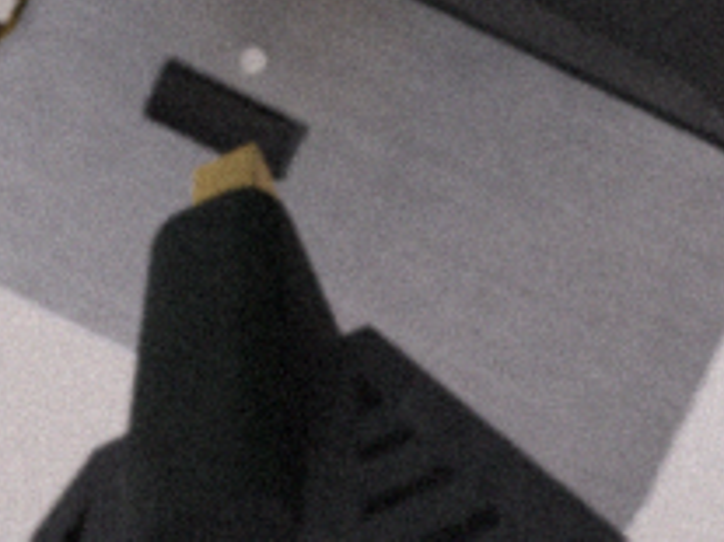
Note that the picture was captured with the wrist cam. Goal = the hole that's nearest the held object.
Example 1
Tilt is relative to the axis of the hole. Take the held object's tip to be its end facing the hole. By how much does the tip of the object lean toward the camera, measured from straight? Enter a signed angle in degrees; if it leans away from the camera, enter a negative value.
2°

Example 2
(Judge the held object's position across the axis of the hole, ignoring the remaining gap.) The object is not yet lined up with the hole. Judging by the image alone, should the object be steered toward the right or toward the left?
Toward the left

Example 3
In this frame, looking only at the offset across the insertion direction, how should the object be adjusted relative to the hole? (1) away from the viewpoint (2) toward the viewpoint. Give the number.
1

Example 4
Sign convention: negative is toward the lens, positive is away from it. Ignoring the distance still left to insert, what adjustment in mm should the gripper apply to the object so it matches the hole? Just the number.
0.8

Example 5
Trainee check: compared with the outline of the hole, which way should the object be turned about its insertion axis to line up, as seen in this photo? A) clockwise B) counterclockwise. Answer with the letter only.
B

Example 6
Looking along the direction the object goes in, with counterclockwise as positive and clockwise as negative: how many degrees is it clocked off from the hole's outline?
-41°

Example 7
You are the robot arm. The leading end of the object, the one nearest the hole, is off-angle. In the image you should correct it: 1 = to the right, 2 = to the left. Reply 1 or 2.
1

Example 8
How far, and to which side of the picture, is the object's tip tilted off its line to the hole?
4° to the left

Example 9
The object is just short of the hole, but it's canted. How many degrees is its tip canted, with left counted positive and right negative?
+4°
